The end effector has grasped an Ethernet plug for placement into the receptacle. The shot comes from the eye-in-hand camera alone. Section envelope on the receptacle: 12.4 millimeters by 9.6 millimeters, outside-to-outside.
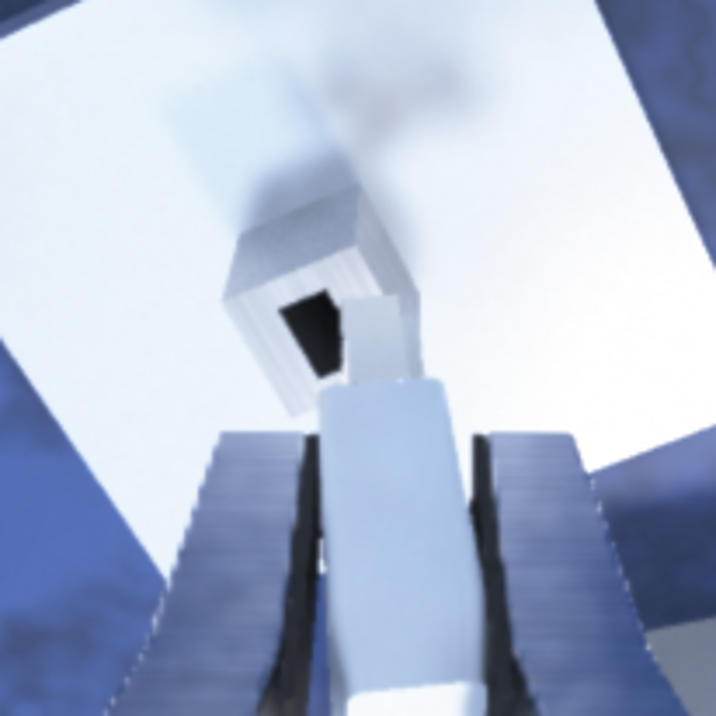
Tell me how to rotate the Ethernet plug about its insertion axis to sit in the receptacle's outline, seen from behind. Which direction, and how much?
Counterclockwise, 26 degrees
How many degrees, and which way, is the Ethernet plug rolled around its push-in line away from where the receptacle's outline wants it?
26° clockwise.
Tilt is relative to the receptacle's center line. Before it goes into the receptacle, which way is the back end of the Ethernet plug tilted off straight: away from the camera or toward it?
The back end is tilted 8° away from the camera.
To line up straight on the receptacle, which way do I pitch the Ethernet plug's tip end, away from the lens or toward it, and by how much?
Away from the lens, 8°
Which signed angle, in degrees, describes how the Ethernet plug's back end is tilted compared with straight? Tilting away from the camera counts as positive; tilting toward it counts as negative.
+8°
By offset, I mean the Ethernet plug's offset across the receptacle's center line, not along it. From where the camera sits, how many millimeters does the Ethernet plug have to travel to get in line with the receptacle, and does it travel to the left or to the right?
5.9 mm, to the left
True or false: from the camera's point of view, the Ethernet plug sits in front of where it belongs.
True
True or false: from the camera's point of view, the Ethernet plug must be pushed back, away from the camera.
True
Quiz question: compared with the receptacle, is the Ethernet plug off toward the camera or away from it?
Toward it
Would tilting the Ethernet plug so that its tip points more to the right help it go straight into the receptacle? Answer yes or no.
yes
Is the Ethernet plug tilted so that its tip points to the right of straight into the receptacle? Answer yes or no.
no
